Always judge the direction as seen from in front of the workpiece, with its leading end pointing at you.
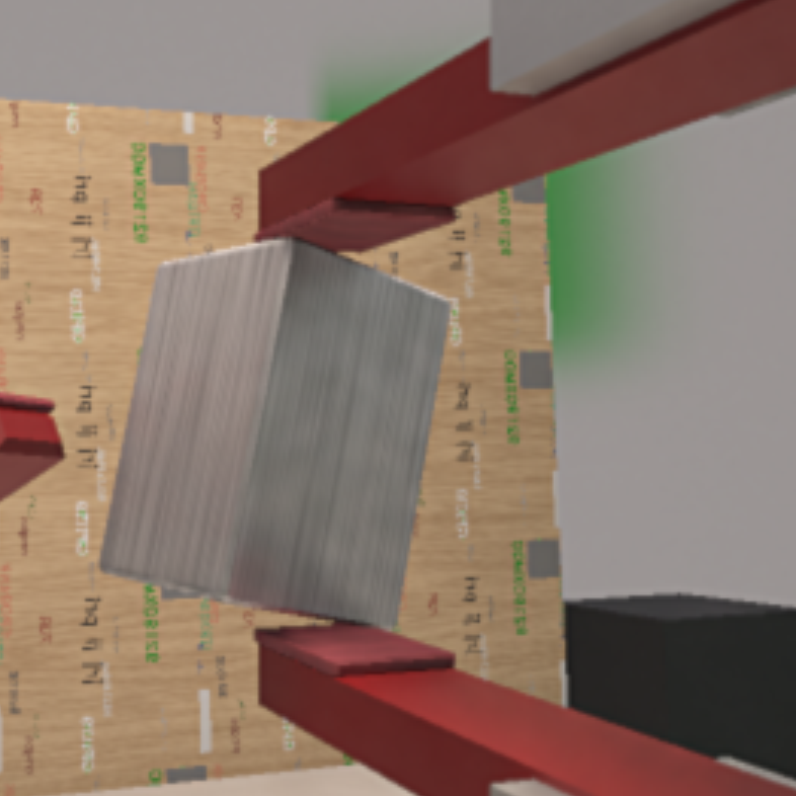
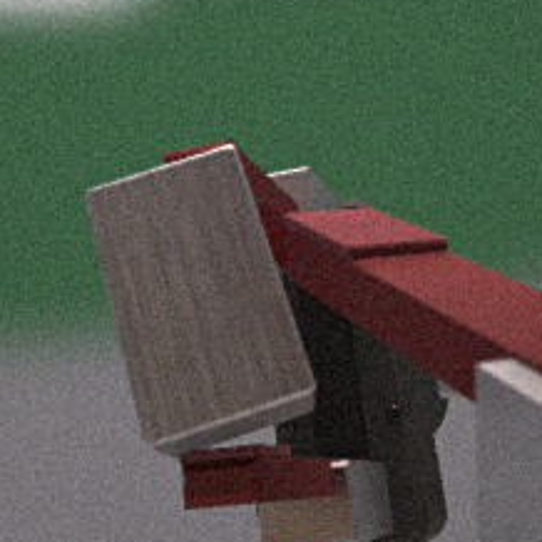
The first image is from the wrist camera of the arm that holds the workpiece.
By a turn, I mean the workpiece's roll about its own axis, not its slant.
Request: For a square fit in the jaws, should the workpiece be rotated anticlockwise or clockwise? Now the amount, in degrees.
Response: Clockwise, 12.3 degrees
